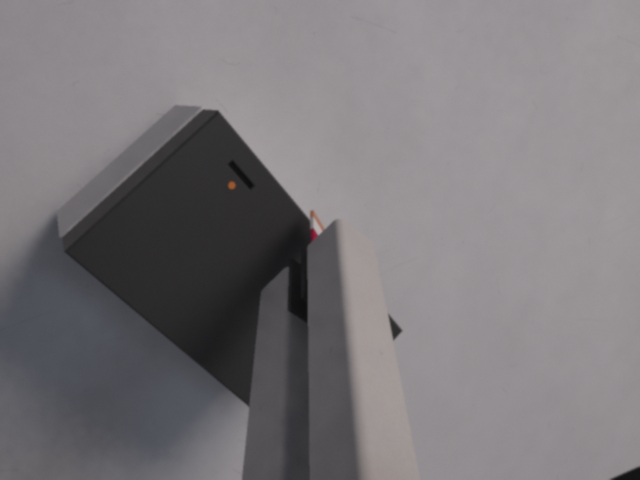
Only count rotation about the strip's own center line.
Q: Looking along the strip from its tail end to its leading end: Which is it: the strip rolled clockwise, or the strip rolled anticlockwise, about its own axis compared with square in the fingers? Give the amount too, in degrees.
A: 22 deg clockwise
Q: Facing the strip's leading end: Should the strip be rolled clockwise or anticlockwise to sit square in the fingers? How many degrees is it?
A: 22 deg clockwise
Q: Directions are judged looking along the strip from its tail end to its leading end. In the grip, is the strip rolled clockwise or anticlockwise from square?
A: Clockwise
